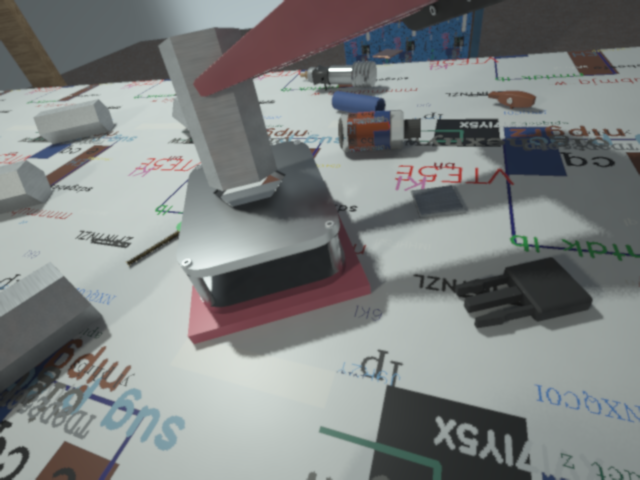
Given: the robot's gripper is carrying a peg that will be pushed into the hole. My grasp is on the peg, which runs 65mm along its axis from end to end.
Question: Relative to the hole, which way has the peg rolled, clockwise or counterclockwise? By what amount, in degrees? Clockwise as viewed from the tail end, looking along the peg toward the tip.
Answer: 2° clockwise

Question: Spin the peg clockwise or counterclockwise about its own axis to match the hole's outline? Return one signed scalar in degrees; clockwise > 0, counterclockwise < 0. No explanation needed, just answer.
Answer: -2

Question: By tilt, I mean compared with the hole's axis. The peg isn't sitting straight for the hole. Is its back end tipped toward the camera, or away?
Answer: Away

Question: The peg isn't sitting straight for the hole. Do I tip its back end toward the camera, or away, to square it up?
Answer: Toward
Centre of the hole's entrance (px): (249, 183)
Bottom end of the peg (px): (243, 178)
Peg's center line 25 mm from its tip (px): (228, 128)
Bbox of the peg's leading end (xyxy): [211, 167, 275, 190]
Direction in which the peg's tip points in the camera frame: [0.20, 0.88, 0.42]
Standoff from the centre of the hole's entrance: 4.8 mm
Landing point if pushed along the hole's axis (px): (246, 185)
